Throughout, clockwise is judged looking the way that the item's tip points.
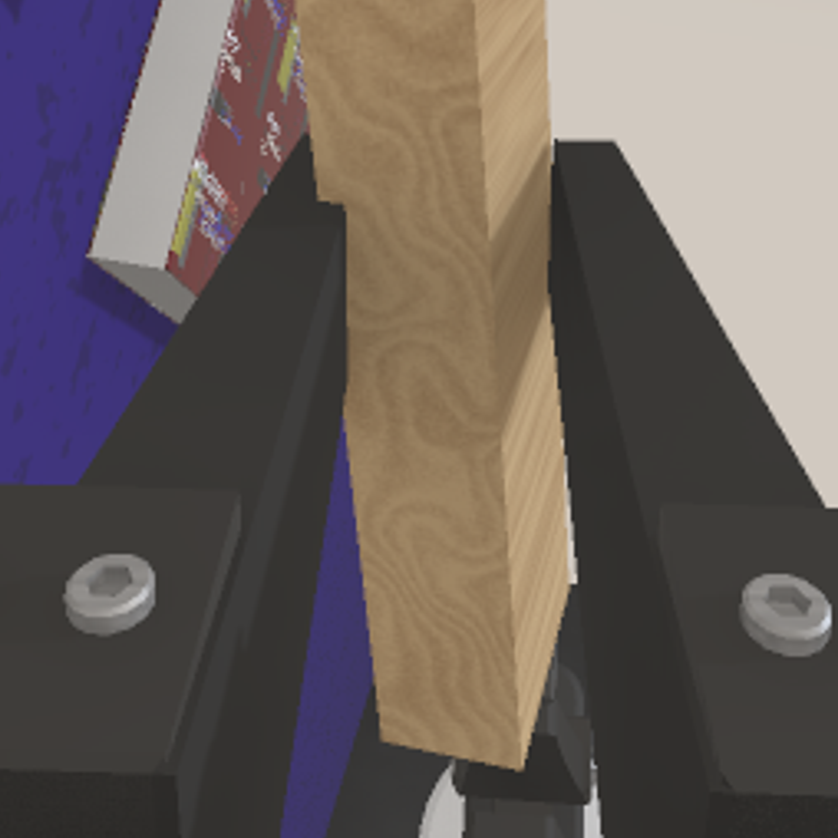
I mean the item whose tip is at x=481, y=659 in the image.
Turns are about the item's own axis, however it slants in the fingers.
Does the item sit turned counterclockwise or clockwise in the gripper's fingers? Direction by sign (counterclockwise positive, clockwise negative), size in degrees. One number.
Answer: -15.3

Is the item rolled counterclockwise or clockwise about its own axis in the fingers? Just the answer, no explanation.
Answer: clockwise
